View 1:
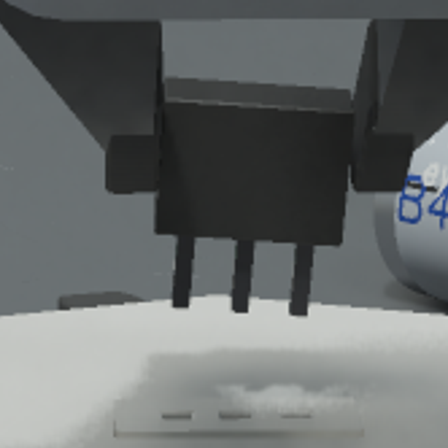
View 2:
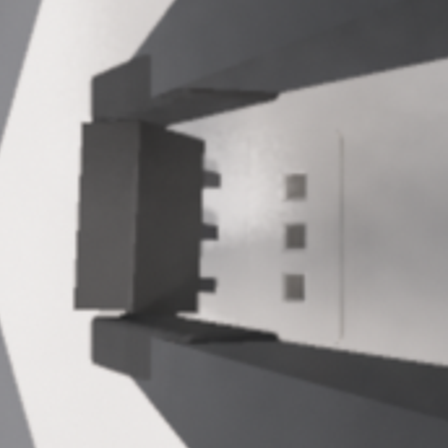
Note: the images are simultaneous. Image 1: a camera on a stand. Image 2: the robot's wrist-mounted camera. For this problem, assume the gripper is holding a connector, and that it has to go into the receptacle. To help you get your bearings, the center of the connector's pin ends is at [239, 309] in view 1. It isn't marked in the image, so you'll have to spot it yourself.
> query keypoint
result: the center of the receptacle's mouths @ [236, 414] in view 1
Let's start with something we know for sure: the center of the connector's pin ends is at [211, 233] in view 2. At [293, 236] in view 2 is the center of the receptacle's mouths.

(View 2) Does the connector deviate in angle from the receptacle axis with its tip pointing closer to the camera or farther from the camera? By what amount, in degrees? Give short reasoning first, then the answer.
Tip at [211, 233]
30 mm back along its center line: [108, 216]
If it were straight, that would be at [76, 233]
The difference has a component of 29.6 px closer to the camera
At about 5.61 px/mm, that's 29.6 / 5.61 = 5.3 mm
Its back end leans asin(5.3 / 30) = 10° that way, so its tip points farther from the camera
=> farther, 10°
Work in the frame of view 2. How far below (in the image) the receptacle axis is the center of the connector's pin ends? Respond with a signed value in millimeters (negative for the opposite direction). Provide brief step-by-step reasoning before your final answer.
Tip at [211, 233], receptacle at [293, 236]
Gap along the axis ≈ 12.9 mm
Pushed straight in, it lands at [259, 233]
Its miss has a component of 3.3 px up in the image
Scale that way ≈ 6.25 px/mm
Offset = 3.3 / 6.25 = 0.5 mm
=> -0.5
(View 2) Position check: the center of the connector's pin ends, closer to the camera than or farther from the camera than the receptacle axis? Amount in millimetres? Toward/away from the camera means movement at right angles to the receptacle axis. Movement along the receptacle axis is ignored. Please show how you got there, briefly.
View 2: tip at [211, 233], receptacle at [293, 236]
View 1: tip at [239, 309], receptacle at [236, 414]
Let g be the gap along the axis, d the offset away from view 2's camera, and s the offset downward in view 2
s ≈ -0.5 mm
In view 2 it looks 12.5 mm out along the axis: 0.54 g + 0.84 d = 12.5
In view 1 it looks 14.2 mm out along the axis: 0.97 g + 0.26 d - 0.01 s = 14.2
Solving: g = 12.9 mm, d = 6.6 mm
=> farther, 6.6 mm
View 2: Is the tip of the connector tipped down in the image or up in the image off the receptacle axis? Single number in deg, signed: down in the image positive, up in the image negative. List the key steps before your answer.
Tip at [211, 233]
30 mm back along its center line: [108, 216]
If it were straight, that would be at [76, 233]
The difference has a component of 16.8 px up in the image
At about 7.57 px/mm, that's 16.8 / 7.57 = 2.2 mm
Its back end leans asin(2.2 / 30) = 4° that way, so its tip points down in the image
=> 4
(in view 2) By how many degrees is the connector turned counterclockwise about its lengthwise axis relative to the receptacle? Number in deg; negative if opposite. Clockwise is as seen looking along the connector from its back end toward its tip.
0
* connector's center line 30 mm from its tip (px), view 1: [258, 101]
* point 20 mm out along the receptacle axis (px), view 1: [237, 268]
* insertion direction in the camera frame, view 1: [0.00, 0.98, 0.18]
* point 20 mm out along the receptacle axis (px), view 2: [218, 236]
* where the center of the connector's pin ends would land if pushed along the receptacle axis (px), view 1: [238, 401]
